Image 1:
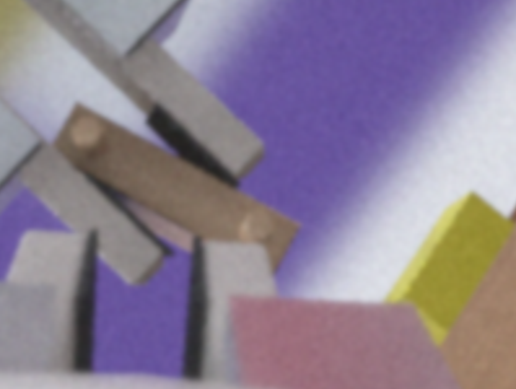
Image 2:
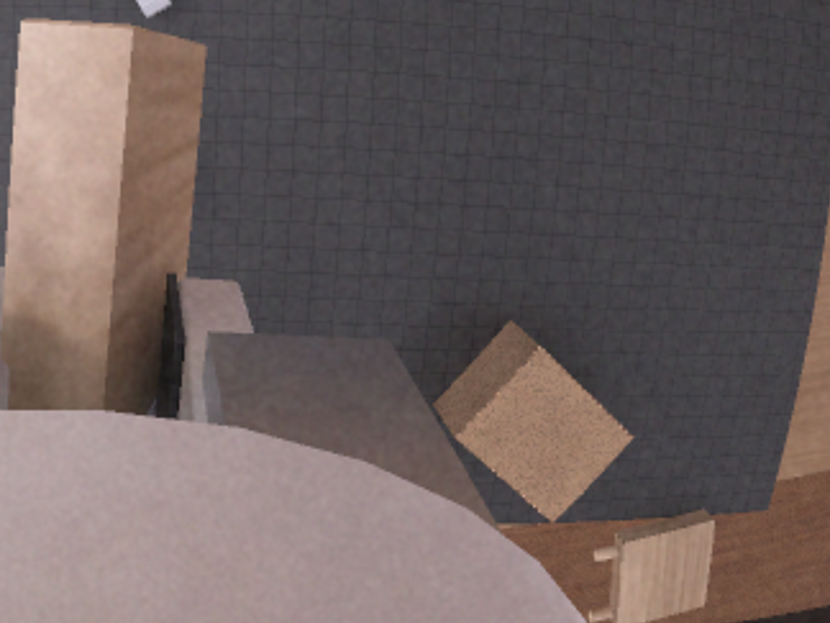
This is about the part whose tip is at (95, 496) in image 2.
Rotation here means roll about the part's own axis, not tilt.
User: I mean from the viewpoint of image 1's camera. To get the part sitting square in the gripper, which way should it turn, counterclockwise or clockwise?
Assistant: Clockwise
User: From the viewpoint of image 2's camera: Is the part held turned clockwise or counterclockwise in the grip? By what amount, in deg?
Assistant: Clockwise, 14°
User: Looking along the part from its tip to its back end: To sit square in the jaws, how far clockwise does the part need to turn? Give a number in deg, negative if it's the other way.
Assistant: 14
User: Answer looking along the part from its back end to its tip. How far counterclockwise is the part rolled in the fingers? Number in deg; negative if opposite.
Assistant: -14
